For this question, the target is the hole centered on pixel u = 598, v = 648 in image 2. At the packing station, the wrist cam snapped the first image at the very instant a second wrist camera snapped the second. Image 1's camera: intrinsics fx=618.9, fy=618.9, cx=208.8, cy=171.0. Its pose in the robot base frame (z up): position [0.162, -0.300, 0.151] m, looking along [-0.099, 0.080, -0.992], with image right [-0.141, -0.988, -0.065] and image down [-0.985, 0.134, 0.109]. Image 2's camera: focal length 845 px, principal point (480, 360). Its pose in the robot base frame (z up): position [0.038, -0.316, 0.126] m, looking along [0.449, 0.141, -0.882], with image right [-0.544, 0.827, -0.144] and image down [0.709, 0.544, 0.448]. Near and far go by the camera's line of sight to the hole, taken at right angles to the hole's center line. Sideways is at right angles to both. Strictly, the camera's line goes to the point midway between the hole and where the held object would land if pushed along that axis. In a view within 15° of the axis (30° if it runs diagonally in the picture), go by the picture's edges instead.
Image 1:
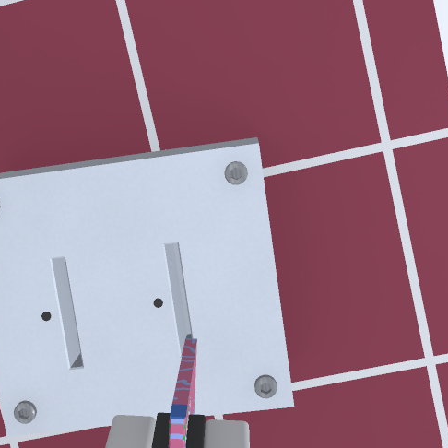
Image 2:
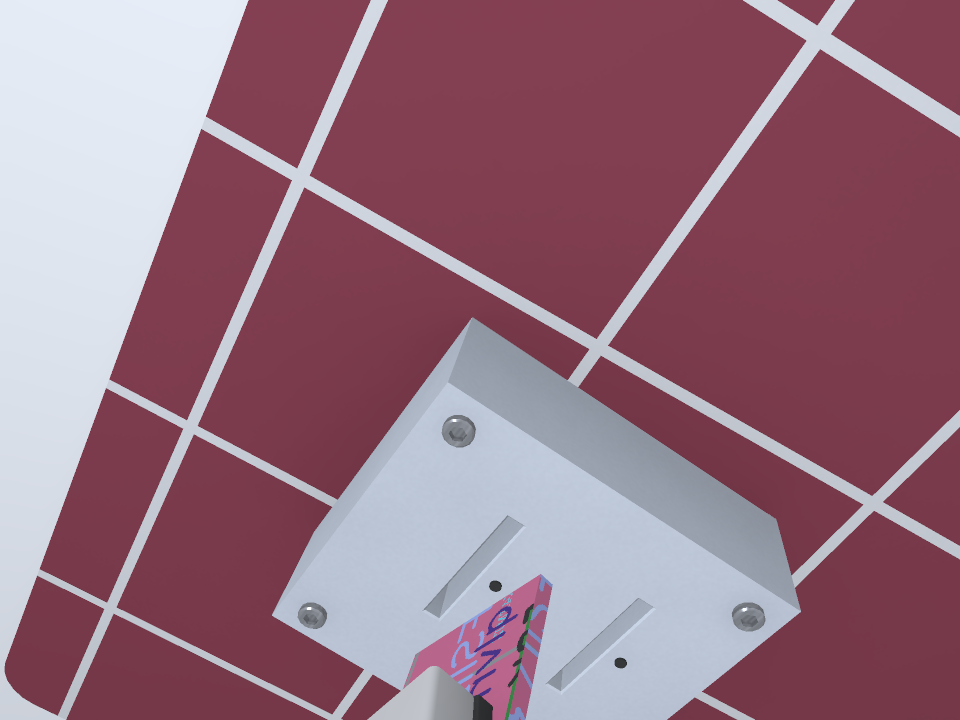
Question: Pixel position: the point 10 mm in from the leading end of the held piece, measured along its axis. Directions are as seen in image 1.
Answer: (185, 429)
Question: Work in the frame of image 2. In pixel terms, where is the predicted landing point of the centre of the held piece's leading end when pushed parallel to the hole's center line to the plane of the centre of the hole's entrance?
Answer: (502, 513)
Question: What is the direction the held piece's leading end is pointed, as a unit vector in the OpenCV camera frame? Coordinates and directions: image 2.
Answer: [0.21, -0.46, 0.86]
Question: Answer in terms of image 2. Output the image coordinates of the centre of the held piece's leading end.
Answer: (481, 620)
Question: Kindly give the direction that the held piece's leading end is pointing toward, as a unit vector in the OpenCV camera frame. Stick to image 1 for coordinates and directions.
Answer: [0.03, -0.05, 1.00]
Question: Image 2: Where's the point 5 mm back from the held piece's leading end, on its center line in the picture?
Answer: (472, 649)
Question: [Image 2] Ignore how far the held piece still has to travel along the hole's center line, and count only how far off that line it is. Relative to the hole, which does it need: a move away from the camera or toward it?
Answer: away
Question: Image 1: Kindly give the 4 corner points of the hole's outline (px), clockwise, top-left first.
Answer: (51, 259), (63, 257), (82, 367), (69, 368)
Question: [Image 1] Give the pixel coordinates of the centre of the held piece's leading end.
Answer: (188, 403)
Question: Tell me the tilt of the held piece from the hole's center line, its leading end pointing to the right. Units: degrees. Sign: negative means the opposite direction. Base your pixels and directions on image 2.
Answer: 4
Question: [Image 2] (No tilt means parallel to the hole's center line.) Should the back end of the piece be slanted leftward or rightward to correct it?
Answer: It should be slanted rightward.
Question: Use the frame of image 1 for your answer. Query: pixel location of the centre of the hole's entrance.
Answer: (66, 313)
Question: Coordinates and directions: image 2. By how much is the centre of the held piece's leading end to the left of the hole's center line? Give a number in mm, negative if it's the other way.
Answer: 17.1
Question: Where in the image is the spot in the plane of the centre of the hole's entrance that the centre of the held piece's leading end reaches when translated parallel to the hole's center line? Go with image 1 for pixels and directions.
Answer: (199, 353)
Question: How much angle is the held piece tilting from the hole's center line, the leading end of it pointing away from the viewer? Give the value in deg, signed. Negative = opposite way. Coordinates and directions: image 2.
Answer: -1
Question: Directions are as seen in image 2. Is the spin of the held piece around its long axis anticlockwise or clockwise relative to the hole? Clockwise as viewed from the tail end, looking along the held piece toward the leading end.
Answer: clockwise
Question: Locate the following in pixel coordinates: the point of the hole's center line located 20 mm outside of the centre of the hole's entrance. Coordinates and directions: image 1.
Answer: (35, 349)
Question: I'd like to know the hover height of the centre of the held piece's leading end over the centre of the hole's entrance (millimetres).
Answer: 22.4 mm
